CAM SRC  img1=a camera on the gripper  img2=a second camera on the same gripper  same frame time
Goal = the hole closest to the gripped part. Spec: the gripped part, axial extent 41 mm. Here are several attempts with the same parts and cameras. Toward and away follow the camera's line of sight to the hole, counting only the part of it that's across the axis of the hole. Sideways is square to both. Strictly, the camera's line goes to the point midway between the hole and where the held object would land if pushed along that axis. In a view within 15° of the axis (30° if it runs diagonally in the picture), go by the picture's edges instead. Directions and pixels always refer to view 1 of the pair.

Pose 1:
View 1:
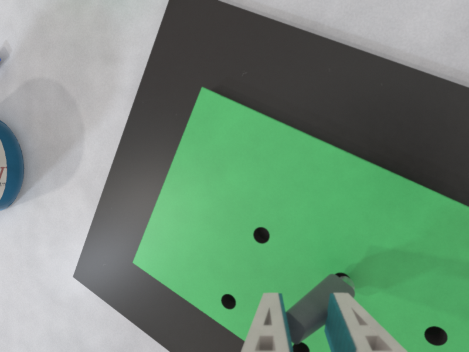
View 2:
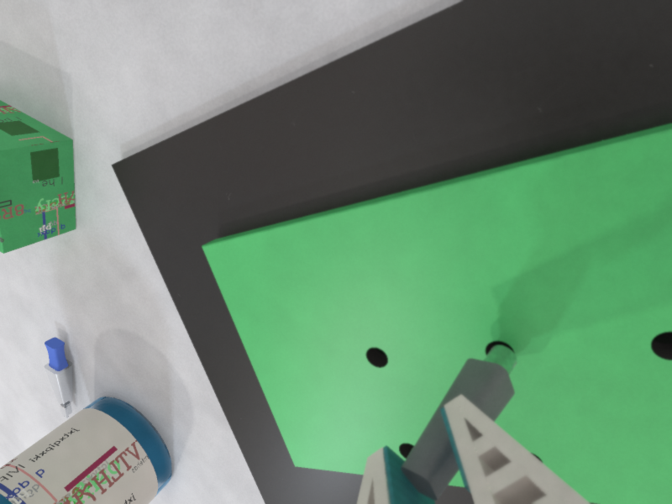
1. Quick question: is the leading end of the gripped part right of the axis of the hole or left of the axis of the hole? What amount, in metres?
Right, 0.002 m

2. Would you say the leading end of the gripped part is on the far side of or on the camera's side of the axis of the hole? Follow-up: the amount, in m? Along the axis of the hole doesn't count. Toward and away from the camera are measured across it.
0.000 m

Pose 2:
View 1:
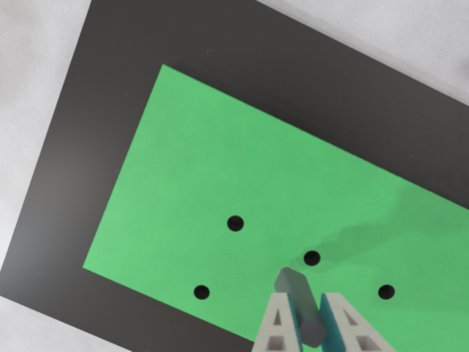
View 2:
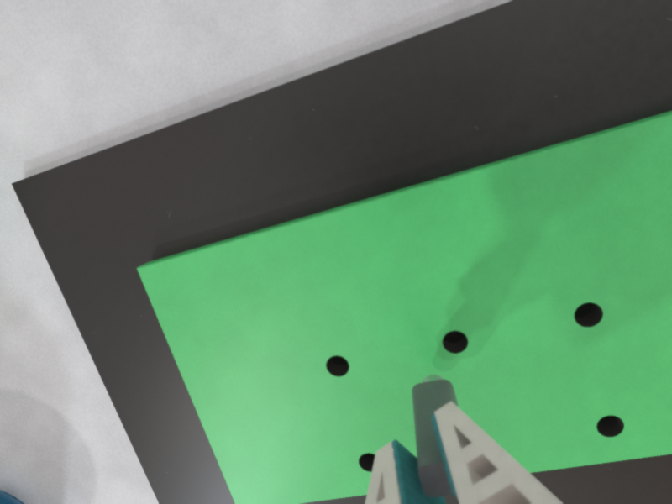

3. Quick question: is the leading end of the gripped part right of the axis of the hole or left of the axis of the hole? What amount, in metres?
Left, 0.013 m

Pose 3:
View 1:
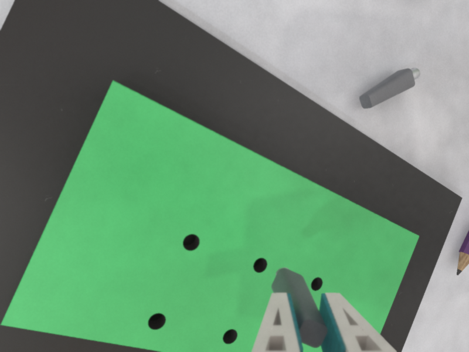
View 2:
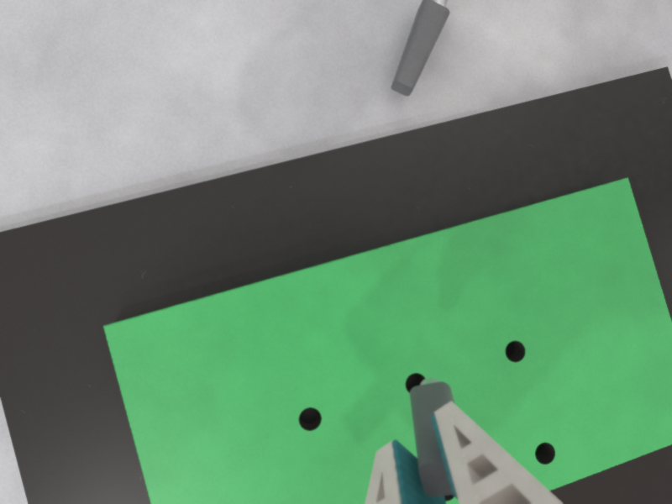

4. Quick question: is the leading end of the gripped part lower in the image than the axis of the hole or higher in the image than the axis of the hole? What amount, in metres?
Higher, 0.003 m

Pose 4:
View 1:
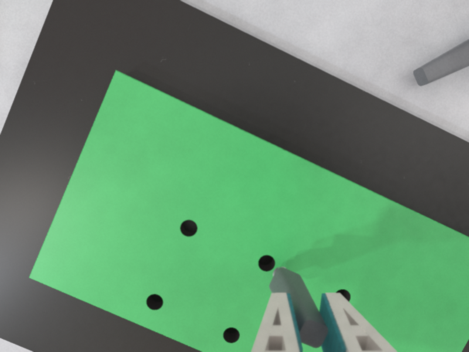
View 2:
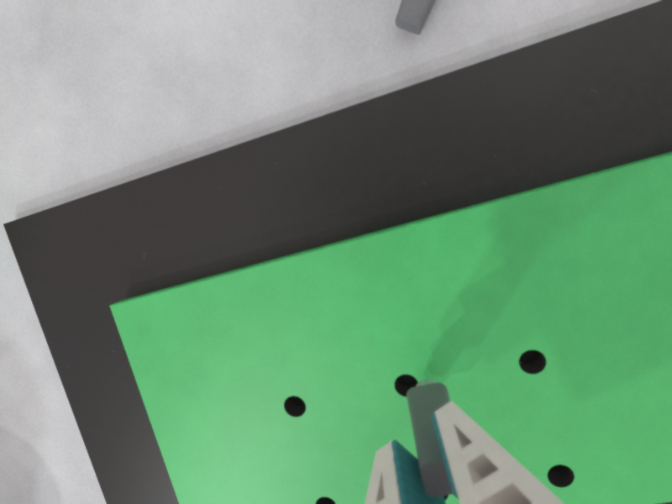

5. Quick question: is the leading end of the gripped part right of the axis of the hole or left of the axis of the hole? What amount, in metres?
Right, 0.004 m

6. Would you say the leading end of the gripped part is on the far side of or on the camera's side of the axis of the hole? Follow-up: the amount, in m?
Far side, 0.005 m

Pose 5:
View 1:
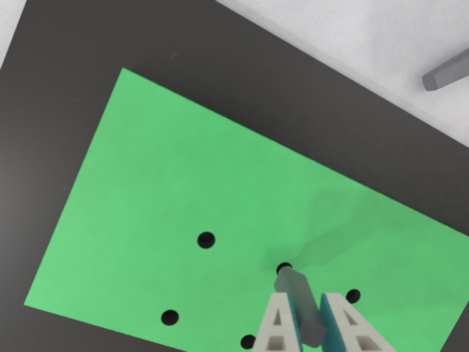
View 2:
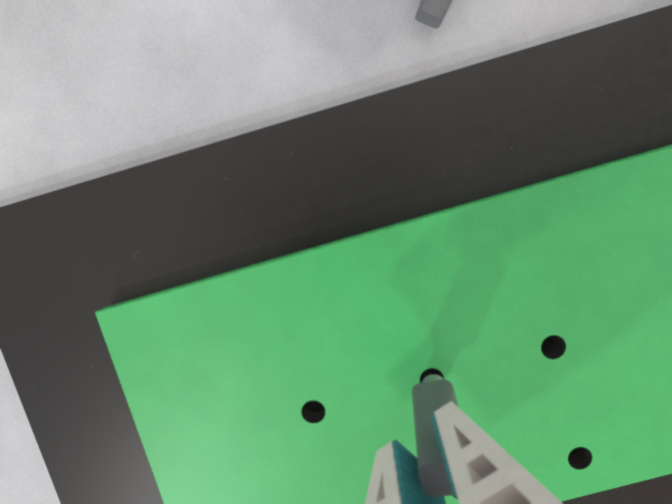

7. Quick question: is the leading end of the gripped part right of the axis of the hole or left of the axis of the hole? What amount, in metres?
0.000 m

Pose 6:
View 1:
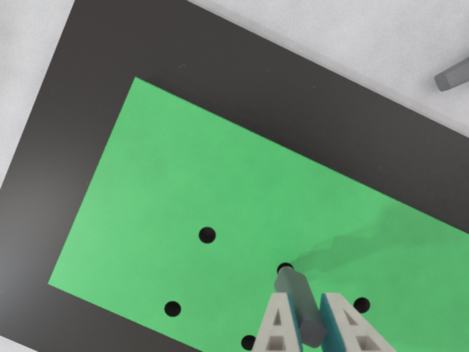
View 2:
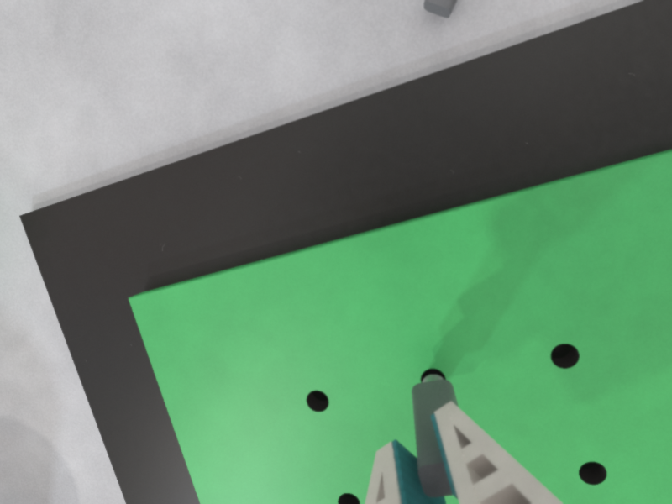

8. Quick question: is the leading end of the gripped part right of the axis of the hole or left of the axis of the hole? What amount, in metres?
0.000 m

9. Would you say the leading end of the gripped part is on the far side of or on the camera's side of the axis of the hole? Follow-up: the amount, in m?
0.000 m
